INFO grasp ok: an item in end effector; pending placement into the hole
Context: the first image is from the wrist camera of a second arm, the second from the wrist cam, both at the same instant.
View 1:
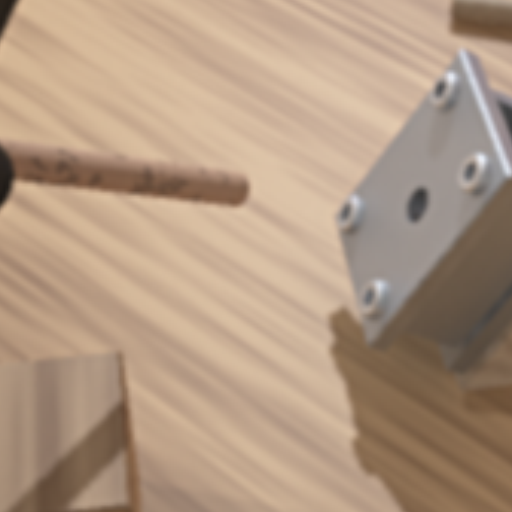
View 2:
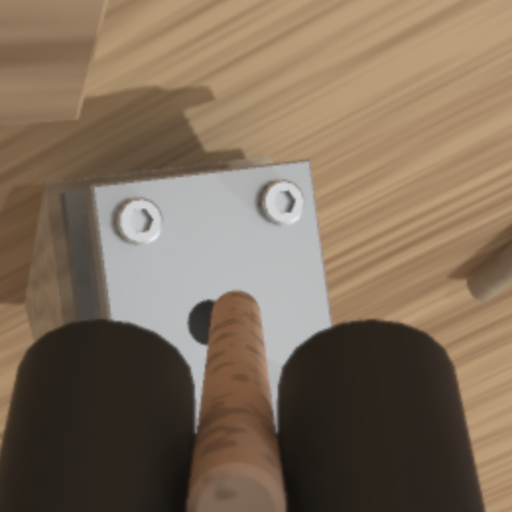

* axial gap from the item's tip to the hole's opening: 32.1 mm
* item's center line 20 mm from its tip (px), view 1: x=133, y=175
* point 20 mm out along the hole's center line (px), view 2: x=263, y=327
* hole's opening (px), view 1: x=417, y=204
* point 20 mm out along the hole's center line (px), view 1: x=311, y=167
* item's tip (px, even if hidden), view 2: x=236, y=313
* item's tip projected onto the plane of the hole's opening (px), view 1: x=416, y=249

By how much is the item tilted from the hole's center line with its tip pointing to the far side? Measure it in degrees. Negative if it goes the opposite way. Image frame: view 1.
19

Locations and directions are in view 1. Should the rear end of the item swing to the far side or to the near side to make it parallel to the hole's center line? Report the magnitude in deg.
19 degrees to the far side

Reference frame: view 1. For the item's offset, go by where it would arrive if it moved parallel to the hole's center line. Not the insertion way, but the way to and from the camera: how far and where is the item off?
4.3 mm too close to the camera

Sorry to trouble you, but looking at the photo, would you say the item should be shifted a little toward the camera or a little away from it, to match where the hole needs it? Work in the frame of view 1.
away
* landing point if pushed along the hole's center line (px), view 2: x=153, y=307
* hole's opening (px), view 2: x=209, y=322
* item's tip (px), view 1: x=239, y=189
